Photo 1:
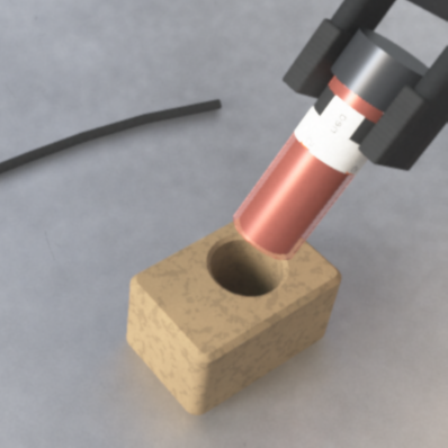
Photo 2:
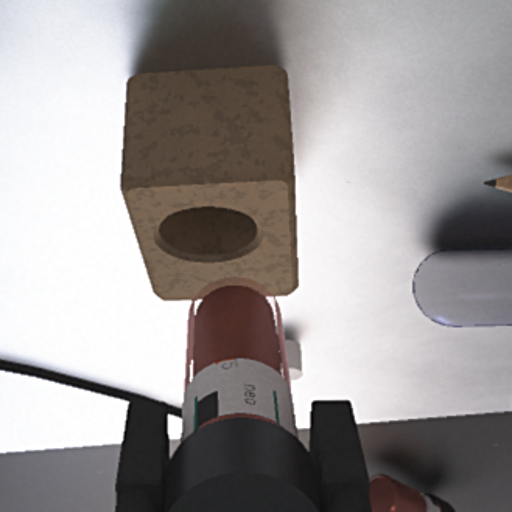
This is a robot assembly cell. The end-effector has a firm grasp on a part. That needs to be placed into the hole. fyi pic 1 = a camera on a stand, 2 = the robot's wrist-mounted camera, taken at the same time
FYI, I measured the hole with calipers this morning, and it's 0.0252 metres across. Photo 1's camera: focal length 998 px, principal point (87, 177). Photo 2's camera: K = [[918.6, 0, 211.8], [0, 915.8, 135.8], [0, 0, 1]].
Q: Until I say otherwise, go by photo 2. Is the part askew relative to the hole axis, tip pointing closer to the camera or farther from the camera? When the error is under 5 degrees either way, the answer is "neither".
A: farther

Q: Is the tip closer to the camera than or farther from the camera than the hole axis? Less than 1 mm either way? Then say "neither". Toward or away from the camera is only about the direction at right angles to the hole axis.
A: farther

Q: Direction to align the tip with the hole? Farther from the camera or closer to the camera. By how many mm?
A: closer, 2.3 mm
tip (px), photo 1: (261, 238)
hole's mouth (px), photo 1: (247, 264)
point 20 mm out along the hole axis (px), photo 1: (255, 225)
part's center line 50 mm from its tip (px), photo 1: (354, 114)
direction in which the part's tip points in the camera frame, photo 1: [-0.49, 0.78, 0.40]
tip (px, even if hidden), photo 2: (234, 316)
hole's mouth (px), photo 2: (208, 236)
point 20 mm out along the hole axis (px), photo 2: (208, 307)
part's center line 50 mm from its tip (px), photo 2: (239, 452)
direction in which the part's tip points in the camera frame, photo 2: [0.00, -0.33, 0.94]
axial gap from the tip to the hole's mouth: 21.4 mm
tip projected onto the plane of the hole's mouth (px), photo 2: (232, 240)
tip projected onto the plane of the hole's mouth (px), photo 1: (252, 279)
